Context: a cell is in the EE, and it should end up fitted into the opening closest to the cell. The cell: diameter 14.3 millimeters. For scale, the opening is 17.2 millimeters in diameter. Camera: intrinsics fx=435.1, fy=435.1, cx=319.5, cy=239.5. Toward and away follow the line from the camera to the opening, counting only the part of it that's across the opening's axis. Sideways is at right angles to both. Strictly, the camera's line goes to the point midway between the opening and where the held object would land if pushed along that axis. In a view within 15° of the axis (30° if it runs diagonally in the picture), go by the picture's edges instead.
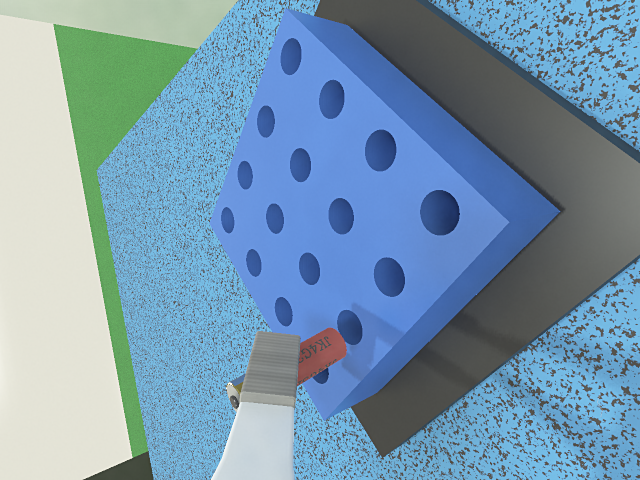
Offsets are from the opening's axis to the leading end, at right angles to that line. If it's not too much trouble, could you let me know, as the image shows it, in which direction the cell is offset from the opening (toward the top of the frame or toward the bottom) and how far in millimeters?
Toward the bottom of the frame, 4.2 mm
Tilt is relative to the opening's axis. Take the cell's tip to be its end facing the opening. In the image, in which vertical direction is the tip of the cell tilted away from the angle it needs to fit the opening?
Up
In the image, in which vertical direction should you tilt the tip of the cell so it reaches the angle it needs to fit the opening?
Down
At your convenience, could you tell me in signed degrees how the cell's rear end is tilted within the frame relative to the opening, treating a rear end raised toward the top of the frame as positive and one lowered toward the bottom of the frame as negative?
-8°
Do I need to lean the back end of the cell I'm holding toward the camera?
Yes.
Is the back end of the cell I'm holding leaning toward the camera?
No.
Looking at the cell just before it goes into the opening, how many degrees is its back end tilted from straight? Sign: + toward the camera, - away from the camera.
-7°
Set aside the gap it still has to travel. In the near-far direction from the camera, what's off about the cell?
It's too near the camera.
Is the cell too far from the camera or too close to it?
Too close to the camera, by 8.7 mm.
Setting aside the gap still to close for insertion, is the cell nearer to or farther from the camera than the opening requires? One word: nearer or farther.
nearer
